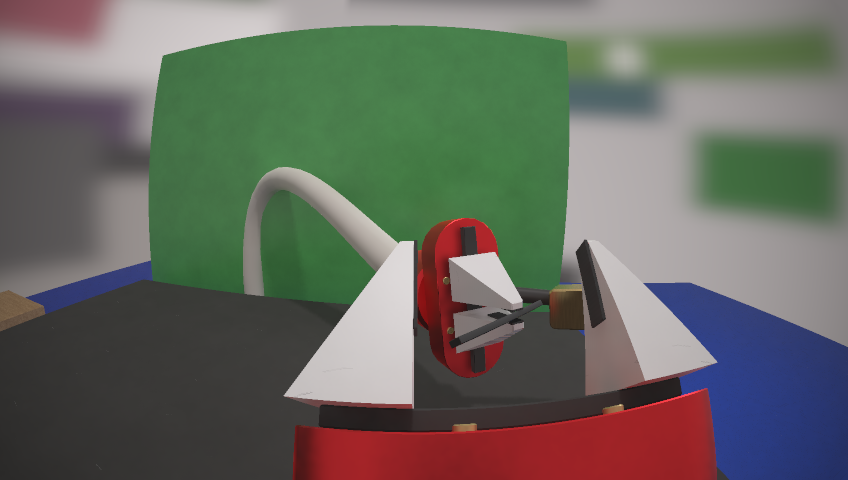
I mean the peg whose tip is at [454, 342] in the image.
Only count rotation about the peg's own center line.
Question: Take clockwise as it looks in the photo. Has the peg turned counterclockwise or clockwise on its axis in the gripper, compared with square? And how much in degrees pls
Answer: 29° counterclockwise
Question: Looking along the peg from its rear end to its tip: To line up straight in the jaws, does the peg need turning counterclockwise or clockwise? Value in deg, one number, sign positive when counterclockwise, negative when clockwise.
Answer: 29
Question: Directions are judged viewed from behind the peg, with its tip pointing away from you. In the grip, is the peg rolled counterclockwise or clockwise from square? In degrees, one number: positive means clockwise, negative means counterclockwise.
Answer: 29
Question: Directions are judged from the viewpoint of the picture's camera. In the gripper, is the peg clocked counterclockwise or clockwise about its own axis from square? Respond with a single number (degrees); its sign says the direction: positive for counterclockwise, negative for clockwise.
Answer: 29
